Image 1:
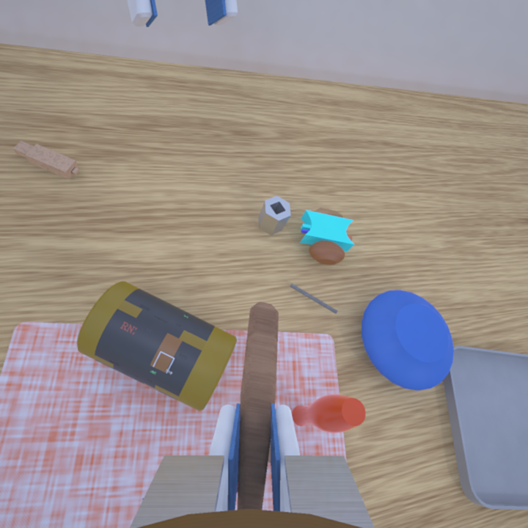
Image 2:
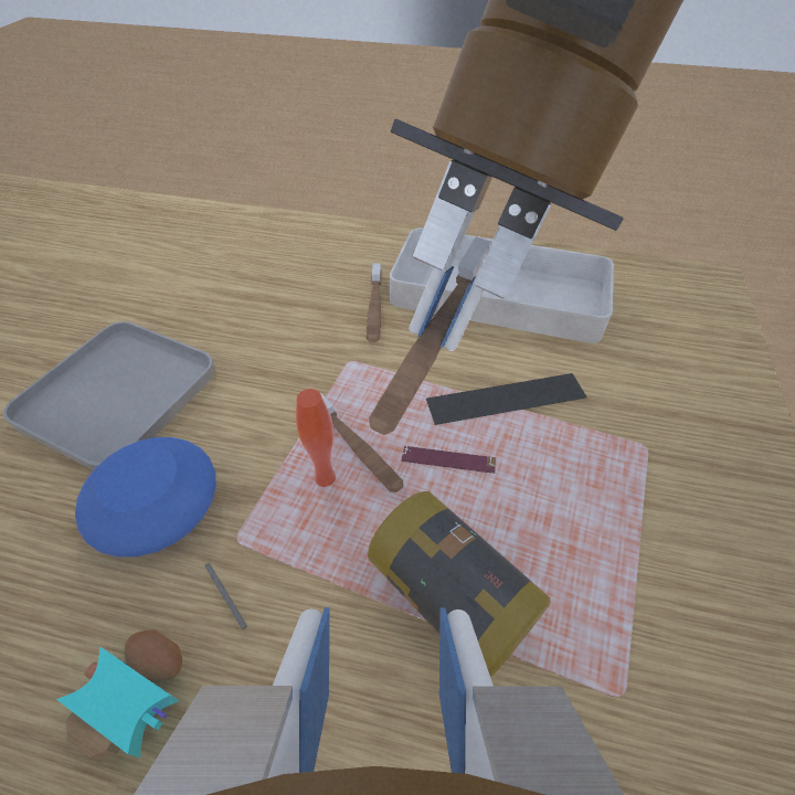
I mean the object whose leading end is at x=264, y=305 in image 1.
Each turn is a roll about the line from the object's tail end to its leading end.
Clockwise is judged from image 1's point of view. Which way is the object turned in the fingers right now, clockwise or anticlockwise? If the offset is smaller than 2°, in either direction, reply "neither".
Clockwise
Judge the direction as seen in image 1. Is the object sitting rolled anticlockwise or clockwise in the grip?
Clockwise
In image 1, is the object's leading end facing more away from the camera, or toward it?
Away
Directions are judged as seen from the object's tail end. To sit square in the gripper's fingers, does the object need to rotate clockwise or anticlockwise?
Anticlockwise
